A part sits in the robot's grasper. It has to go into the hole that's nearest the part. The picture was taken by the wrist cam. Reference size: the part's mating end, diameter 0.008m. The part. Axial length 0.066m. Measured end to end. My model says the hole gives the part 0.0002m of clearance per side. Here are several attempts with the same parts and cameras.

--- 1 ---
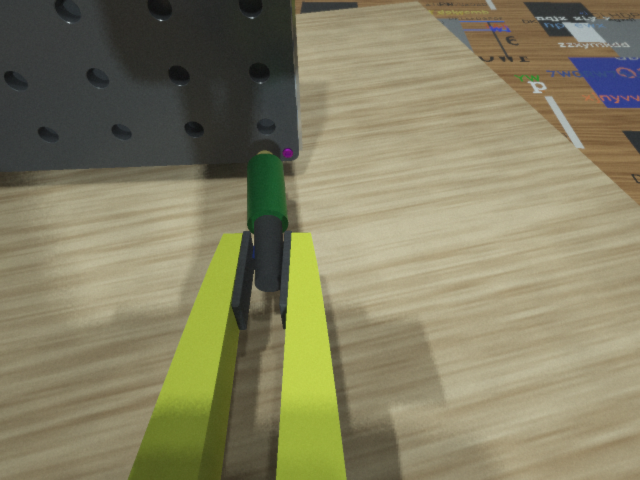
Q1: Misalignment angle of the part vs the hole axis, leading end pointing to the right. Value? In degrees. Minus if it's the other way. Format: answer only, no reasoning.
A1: -4
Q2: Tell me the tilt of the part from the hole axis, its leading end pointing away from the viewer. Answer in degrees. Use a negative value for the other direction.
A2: 0

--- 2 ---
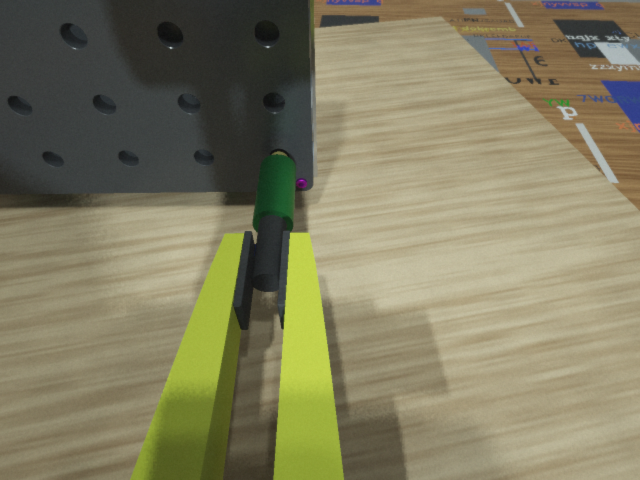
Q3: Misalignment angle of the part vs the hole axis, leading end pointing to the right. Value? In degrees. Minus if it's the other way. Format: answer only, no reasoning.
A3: 0
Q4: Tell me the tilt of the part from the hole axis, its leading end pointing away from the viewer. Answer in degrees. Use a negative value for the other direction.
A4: 0

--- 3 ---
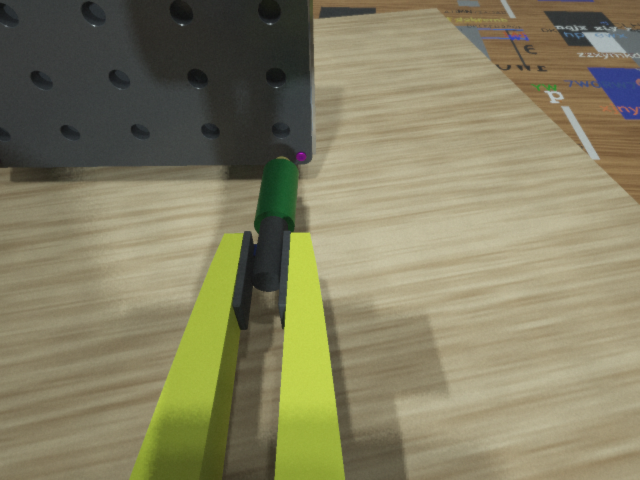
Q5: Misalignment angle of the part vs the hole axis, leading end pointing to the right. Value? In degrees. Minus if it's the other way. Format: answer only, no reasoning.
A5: 1
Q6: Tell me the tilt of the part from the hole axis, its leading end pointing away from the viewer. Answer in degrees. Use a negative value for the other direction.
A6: 3
